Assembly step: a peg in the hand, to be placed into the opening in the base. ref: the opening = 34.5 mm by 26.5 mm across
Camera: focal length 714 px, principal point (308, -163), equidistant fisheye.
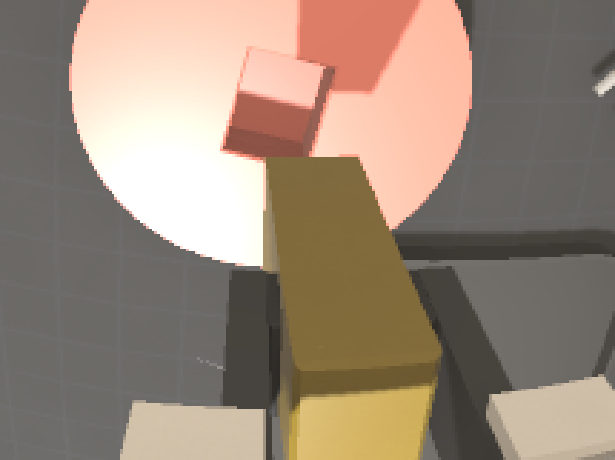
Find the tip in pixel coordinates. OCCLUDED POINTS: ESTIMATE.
(309, 208)
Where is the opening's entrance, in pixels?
(278, 111)
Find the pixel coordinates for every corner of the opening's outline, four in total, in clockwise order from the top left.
(250, 48), (335, 69), (305, 169), (222, 150)
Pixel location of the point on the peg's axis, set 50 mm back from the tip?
(339, 334)
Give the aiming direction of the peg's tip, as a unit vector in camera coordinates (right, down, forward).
[-0.11, -0.01, 0.99]
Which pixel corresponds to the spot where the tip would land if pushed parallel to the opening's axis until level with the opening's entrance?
(299, 137)
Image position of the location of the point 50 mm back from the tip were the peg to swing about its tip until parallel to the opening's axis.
(326, 326)
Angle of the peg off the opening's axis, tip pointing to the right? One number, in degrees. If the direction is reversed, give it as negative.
-2.4
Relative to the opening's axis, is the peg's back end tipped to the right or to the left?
Right
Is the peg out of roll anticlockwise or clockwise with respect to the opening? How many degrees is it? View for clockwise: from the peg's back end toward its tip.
Anticlockwise, 12.9 deg
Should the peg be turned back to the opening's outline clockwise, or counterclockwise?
clockwise
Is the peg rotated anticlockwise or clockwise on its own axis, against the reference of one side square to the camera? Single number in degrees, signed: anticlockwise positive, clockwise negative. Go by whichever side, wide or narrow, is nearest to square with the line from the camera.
-13.2
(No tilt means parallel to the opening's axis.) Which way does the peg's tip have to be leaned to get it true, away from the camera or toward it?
Away
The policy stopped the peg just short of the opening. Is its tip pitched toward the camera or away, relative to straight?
Its tip is pitched toward the camera.
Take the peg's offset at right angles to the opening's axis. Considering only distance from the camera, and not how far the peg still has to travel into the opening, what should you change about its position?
Move it closer to the camera
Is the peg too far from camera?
Yes
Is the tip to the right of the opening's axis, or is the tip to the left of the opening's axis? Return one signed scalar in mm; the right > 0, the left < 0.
+5.4
